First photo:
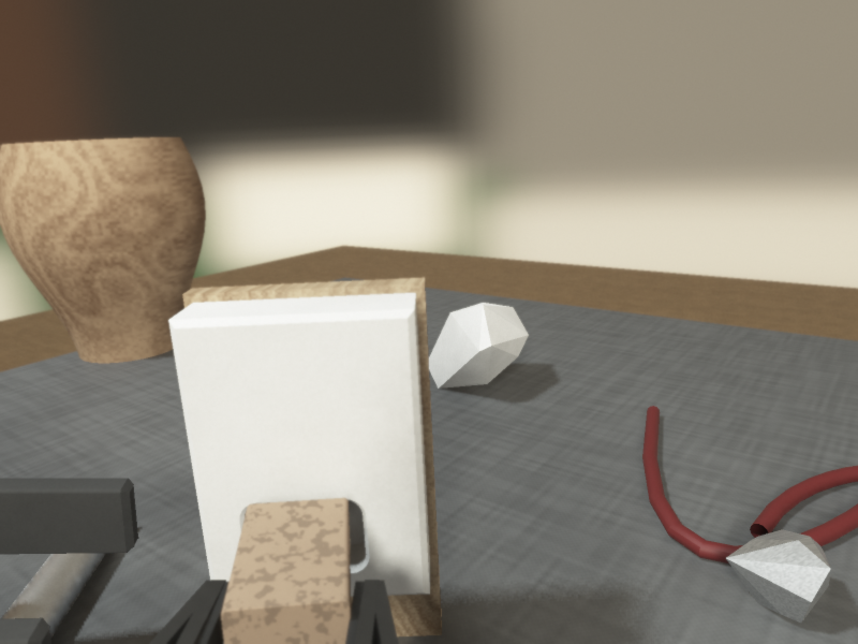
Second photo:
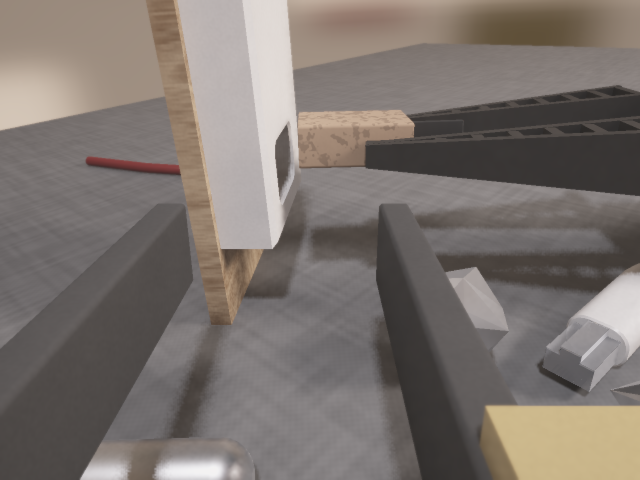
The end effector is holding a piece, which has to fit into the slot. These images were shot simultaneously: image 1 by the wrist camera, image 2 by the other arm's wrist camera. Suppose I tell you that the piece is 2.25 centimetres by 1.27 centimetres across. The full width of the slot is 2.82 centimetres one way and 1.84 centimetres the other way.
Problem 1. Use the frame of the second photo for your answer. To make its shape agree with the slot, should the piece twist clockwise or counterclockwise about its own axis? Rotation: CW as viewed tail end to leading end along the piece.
Counterclockwise

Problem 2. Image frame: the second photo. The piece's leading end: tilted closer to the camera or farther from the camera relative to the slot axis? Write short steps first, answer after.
If it were straight, the piece would be seen about 81° from end-on
It's seen about 88° from end-on
Its tail end leans 88 - 81 = 7° farther from the camera, so its leading end points closer to the camera
=> Closer

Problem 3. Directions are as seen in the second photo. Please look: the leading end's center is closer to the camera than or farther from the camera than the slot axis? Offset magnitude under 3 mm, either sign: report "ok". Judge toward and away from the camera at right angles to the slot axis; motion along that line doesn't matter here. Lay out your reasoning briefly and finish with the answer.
The second photo: leading end at (298, 139), slot at (285, 161)
The first photo: leading end at (299, 524), slot at (305, 538)
Let g be the gap along the axis, d the offset away from the second photo's camera, and s the offset downward in the second photo
s ≈ -6.8 mm
In the second photo it looks 4.3 mm out along the axis: 0.98 g + 0.18 d = 4.3
In the first photo it looks -2.1 mm across the axis (right is positive): 1.0 d + 0.06 s = -2.1
Solving: g = 4.7 mm, d = -1.7 mm
=> ok

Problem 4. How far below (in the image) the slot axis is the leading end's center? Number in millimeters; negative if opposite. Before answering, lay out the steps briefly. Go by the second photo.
Leading end at (298, 139), slot at (285, 161)
Gap along the axis ≈ 4.8 mm
Pushed straight in, it lands at (283, 139)
Its miss has a component of 21.9 px up in the image
Scale that way ≈ 3.24 px/mm
Offset = 21.9 / 3.24 = 6.8 mm
=> -6.8
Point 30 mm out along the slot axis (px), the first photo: (276, 630)
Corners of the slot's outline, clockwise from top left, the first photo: (241, 507), (361, 502), (366, 569), (250, 574)
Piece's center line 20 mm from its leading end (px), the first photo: (293, 584)
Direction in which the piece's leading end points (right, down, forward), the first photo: [-0.12, -0.30, 0.94]
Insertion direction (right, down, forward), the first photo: [0.00, -0.27, 0.96]
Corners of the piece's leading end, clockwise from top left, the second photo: (298, 111), (300, 150), (299, 169), (297, 125)
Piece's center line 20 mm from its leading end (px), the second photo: (363, 137)
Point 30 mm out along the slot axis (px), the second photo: (381, 159)
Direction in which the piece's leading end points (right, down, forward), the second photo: [-1.00, 0.03, -0.02]
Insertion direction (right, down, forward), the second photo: [-0.99, 0.01, 0.11]
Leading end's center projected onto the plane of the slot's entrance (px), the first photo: (303, 512)

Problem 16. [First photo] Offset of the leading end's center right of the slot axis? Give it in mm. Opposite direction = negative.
-2.2
